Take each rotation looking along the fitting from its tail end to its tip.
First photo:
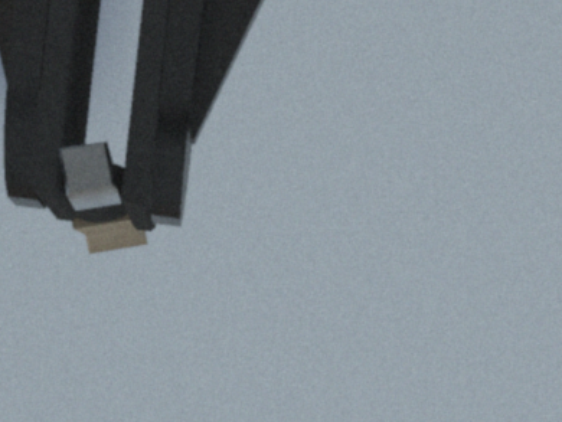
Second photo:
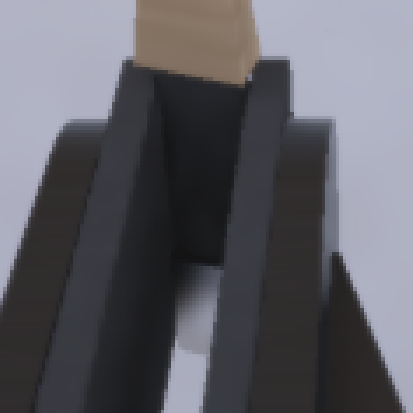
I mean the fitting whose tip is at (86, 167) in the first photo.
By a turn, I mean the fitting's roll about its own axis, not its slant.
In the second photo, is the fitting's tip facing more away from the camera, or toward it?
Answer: away

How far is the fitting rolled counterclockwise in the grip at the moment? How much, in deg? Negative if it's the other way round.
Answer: -17
